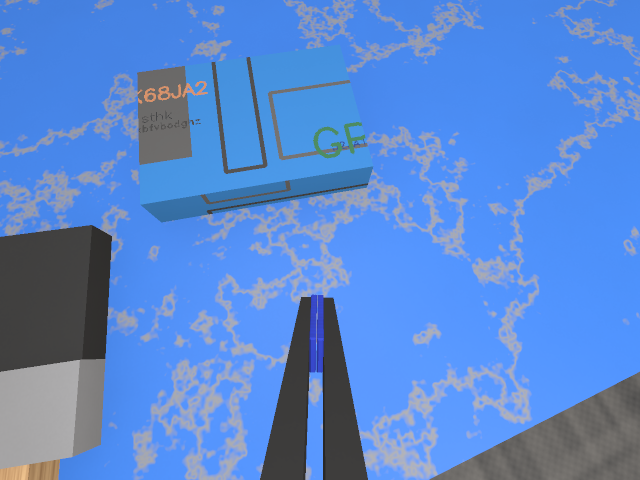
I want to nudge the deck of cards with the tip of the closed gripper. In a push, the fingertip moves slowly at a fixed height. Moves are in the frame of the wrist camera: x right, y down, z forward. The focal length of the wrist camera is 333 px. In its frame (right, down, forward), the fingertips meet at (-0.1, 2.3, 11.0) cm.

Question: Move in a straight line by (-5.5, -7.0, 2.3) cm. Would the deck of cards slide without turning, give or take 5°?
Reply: No

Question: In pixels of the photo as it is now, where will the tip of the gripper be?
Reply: (180, 122)
